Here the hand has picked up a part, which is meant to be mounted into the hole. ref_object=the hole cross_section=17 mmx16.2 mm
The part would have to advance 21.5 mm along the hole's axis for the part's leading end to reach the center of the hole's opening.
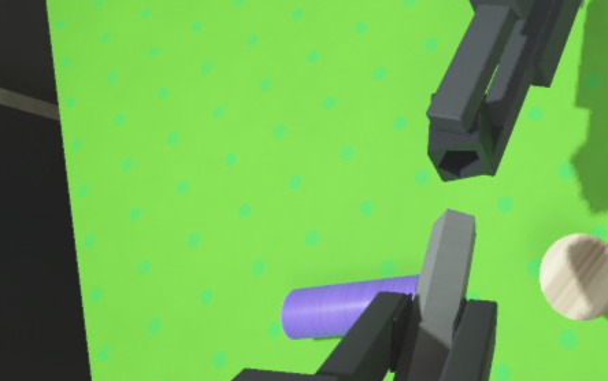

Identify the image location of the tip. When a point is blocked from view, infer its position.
[456, 222]
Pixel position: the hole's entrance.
[460, 162]
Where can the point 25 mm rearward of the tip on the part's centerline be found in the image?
[444, 281]
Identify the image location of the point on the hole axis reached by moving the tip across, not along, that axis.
[460, 212]
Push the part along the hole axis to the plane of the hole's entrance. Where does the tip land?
[457, 173]
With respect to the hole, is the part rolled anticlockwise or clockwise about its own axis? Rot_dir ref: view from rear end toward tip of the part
Clockwise
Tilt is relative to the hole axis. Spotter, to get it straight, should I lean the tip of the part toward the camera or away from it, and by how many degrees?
Toward the camera, 11°
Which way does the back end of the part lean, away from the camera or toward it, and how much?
Toward the camera, 11 degrees.
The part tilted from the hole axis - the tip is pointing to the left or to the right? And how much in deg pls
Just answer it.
Right, 8 degrees
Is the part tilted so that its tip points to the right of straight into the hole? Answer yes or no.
yes
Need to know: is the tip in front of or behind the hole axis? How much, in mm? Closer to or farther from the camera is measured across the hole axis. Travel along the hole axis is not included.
Behind, 6.3 mm
